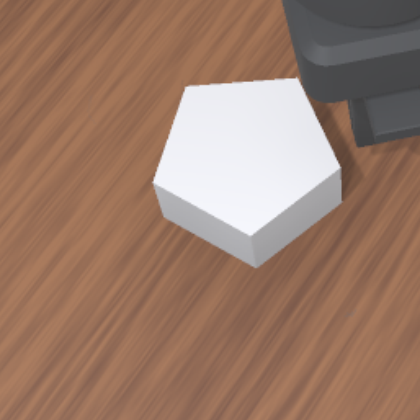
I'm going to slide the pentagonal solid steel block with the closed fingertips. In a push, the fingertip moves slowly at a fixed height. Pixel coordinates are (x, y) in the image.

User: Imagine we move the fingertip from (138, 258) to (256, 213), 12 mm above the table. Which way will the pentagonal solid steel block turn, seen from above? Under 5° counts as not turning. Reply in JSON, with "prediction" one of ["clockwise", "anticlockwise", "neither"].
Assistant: {"prediction": "anticlockwise"}

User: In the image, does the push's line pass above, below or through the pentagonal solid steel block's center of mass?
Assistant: Below it

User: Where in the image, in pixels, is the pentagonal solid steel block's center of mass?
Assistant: (248, 166)
